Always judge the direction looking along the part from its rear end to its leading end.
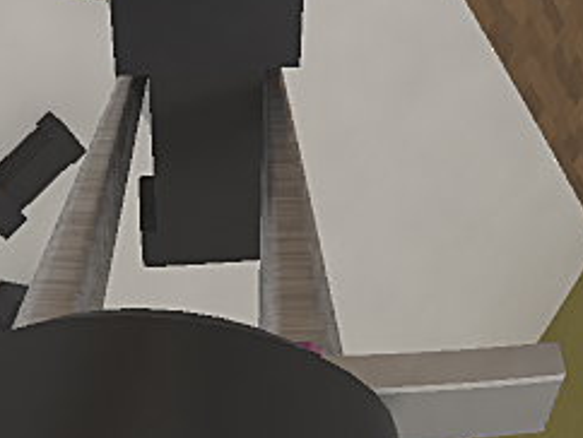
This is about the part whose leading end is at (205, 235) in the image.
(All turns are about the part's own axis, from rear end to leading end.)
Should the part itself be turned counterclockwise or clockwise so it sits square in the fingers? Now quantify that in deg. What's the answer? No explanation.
Clockwise, 8°
